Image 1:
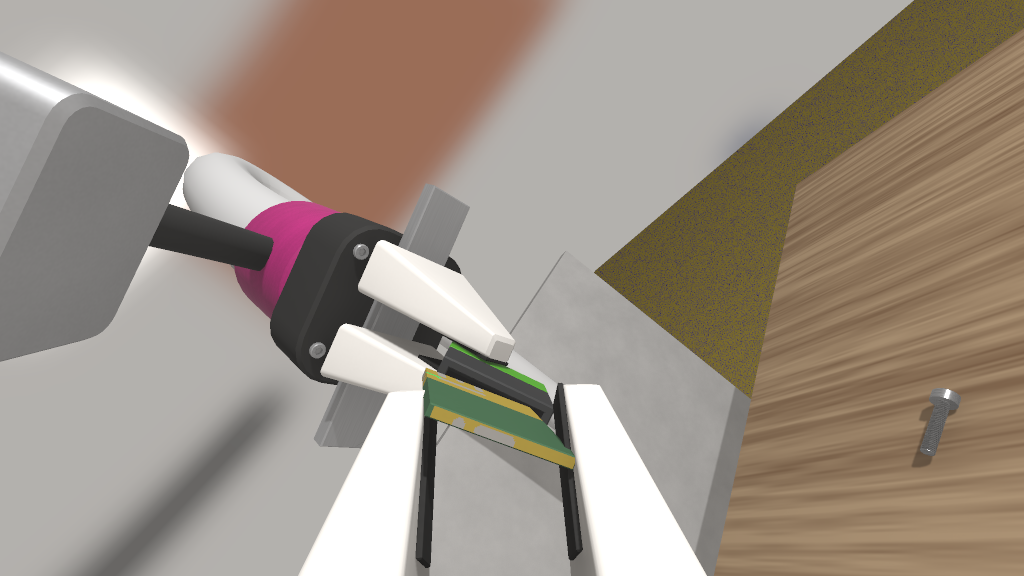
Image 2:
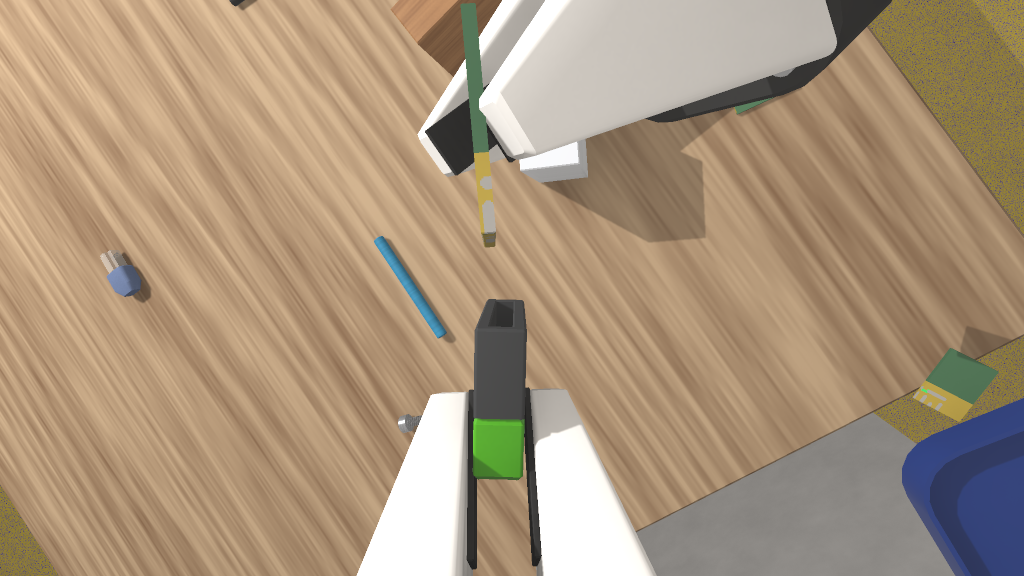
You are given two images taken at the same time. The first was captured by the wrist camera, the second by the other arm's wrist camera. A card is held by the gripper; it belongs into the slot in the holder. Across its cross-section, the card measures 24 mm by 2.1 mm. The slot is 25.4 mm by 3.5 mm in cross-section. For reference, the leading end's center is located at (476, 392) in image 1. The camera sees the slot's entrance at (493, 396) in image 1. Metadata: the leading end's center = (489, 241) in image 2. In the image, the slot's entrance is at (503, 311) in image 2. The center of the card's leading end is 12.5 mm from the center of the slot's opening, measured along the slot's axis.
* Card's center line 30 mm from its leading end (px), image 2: (472, 58)

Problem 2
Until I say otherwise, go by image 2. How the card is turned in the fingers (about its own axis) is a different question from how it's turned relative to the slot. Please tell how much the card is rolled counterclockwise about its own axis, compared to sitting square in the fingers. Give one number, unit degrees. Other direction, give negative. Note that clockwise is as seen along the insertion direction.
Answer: -25

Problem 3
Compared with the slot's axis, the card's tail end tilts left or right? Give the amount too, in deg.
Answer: Left, 6 degrees

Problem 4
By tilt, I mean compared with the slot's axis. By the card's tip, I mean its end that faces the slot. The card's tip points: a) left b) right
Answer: b
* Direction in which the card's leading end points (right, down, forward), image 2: [0.09, 1.00, 0.01]
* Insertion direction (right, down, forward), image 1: [-0.04, -0.04, 1.00]
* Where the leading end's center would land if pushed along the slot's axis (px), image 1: (478, 378)
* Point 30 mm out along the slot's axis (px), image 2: (507, 137)
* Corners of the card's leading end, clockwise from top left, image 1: (425, 367), (529, 407), (525, 416), (421, 376)

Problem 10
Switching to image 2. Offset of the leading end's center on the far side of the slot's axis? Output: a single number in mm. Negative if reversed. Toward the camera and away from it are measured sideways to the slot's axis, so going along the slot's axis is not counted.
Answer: -5.1

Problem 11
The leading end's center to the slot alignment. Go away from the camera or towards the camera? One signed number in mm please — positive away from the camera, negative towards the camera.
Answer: 5.1
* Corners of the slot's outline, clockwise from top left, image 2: (496, 300), (513, 300), (512, 326), (489, 326)

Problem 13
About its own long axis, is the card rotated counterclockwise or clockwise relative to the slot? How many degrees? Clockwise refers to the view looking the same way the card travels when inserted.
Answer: Counterclockwise, 3 degrees
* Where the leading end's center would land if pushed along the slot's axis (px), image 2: (488, 316)
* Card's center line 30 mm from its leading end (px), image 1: (501, 433)

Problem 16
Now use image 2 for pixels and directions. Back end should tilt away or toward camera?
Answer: toward

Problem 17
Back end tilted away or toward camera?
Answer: away

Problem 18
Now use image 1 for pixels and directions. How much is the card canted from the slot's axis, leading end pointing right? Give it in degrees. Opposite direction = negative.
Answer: -9

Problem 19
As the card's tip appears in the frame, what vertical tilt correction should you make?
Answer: Tip tilted up

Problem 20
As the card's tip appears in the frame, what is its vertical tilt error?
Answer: Tip tilted down
